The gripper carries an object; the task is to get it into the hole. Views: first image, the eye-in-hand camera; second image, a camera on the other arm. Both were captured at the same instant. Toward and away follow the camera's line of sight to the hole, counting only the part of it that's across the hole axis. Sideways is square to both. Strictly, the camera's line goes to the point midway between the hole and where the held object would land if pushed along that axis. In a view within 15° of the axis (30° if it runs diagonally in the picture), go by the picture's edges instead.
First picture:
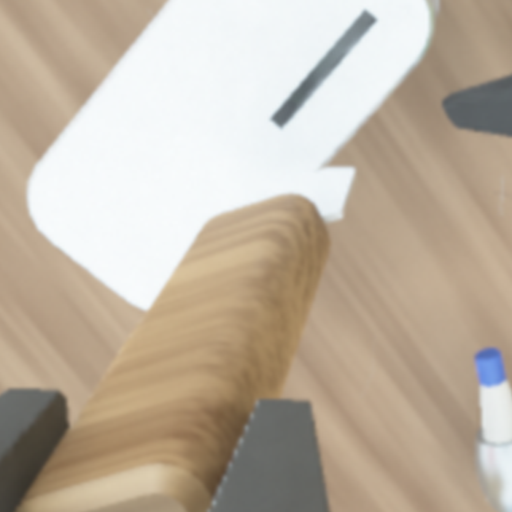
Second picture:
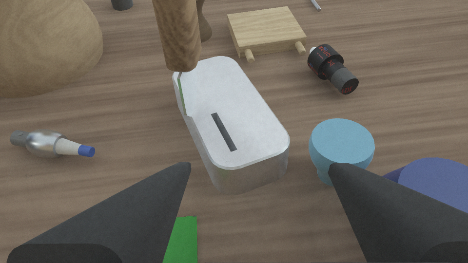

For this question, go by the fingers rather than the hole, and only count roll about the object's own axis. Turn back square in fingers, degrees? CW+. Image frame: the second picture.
+20°

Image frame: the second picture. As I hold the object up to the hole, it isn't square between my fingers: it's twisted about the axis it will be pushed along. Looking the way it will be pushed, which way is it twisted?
Counterclockwise

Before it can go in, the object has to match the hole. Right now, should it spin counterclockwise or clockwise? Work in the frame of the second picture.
counterclockwise

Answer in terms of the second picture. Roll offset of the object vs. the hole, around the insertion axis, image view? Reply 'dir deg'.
cw 30

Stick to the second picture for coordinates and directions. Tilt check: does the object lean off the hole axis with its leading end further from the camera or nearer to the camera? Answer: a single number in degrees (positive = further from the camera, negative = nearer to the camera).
+1

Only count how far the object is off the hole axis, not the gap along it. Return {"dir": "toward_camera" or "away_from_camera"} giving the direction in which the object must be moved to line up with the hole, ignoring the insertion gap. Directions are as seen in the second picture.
{"dir": "toward_camera"}

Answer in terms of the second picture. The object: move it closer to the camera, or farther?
Closer
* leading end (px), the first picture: (294, 180)
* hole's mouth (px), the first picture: (322, 70)
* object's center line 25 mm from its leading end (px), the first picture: (273, 224)
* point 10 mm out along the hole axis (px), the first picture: (315, 83)
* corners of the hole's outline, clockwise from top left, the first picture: (365, 7), (379, 19), (282, 130), (268, 119)
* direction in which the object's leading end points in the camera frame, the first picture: [0.02, -0.33, 0.94]
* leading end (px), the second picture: (193, 108)
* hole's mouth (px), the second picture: (223, 131)
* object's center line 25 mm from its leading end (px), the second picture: (186, 71)
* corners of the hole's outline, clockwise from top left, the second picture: (210, 114), (216, 112), (237, 149), (230, 151)
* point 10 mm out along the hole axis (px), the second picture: (222, 117)
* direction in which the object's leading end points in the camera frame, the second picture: [0.04, 0.67, 0.74]
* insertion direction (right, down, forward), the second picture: [0.05, 0.69, 0.73]
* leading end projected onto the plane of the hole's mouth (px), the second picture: (193, 112)
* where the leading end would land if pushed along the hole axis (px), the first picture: (297, 174)

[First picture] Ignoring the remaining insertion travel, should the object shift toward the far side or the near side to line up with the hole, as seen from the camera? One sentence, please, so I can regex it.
It should shift toward the near side.

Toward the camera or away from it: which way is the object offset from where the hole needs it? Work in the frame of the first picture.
Away
